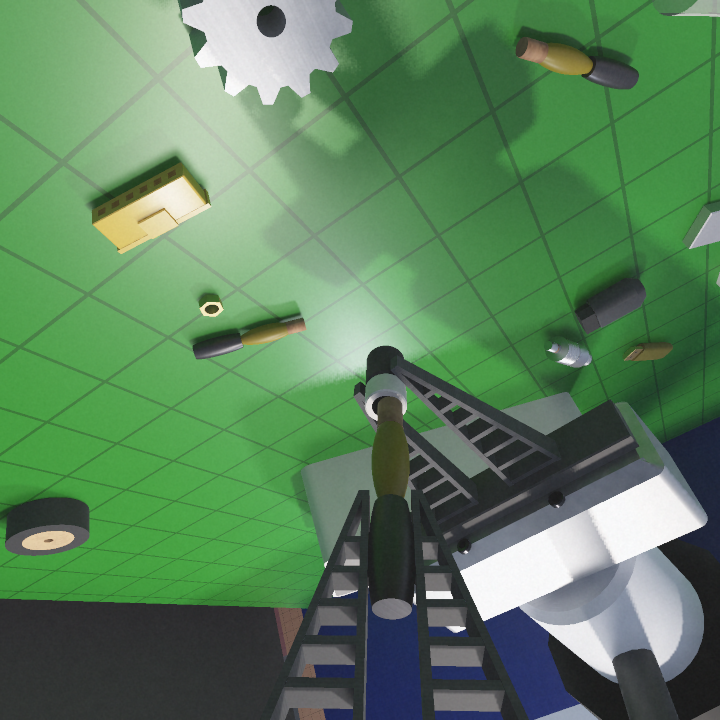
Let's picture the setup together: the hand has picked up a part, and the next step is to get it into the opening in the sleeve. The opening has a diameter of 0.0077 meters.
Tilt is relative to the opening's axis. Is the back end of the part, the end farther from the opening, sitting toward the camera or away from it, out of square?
Away from it
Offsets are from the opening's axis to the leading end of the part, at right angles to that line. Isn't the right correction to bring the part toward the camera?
No
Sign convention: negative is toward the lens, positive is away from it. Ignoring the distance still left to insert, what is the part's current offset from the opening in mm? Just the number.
-1
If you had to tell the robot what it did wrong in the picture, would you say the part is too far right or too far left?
I'd say it's too far right.
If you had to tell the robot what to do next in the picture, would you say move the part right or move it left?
I'd say move it left.
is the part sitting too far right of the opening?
yes
